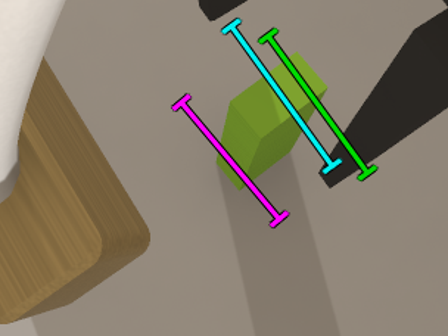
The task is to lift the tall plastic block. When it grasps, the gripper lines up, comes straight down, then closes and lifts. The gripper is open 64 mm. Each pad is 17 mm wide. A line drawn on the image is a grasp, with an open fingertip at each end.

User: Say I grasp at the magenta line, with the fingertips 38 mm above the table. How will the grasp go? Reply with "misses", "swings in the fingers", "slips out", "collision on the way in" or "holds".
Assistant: holds
